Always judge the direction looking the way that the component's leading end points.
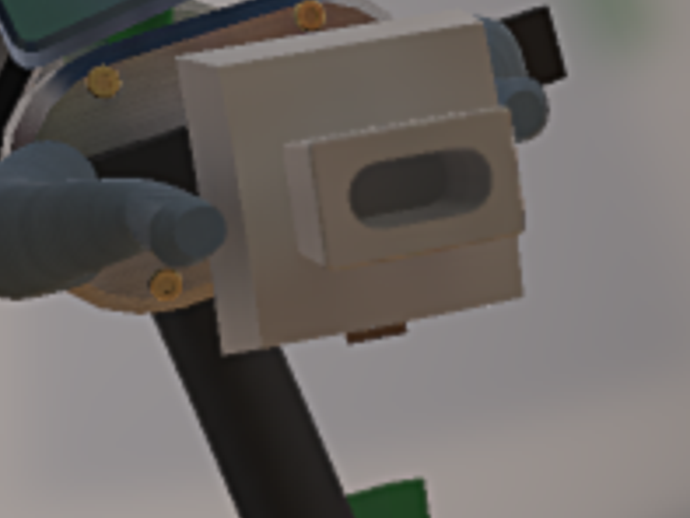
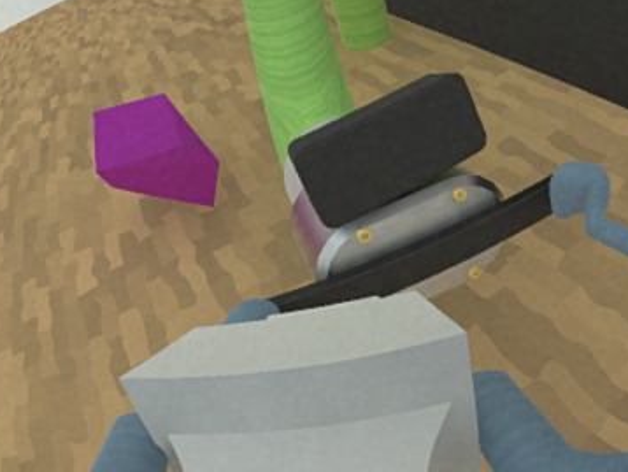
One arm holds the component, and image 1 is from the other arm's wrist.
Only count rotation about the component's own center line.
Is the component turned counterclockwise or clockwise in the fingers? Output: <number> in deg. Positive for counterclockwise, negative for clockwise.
9
